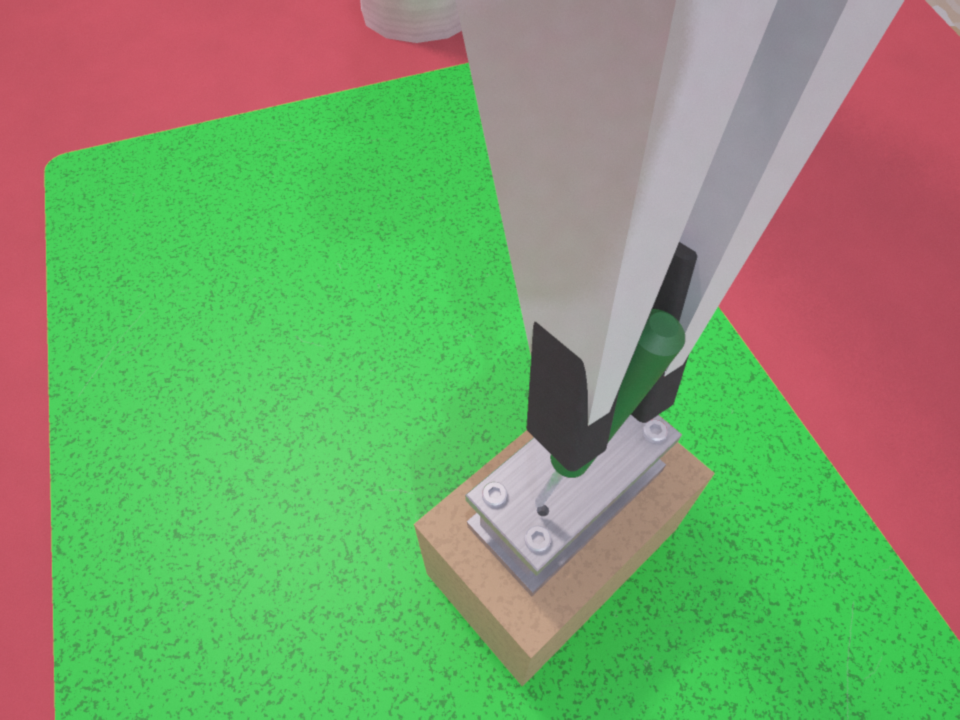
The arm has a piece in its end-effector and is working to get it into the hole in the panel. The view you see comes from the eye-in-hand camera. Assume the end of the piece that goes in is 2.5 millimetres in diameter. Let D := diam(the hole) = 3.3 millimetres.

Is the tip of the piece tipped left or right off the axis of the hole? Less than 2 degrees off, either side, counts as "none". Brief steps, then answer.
Tip at [536, 506]
50 mm back along its center line: [596, 421]
If it were straight, that would be at [552, 410]
The difference has a component of 45.0 px right
At about 5.25 px/mm, that's 45.0 / 5.25 = 8.6 mm
Its back end leans asin(8.6 / 50) = 10° that way, so its tip points left
Answer: Left
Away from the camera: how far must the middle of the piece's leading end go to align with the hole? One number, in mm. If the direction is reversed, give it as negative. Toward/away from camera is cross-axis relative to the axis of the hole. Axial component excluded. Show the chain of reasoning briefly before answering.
Tip at [536, 506], hole at [543, 510]
Gap along the axis ≈ 3.8 mm
Pushed straight in, it lands at [535, 512]
Its miss has a component of 3.0 px towards the camera
Scale that way ≈ 3.65 px/mm
Offset = 3.0 / 3.65 = 0.8 mm
Answer: +0.8
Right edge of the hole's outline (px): [549, 511]
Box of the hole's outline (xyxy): [536, 504, 549, 516]
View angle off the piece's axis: 23 degrees
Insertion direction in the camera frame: [0.01, 0.55, 0.84]
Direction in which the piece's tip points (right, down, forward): [-0.16, 0.51, 0.85]
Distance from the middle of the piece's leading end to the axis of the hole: 2.0 mm
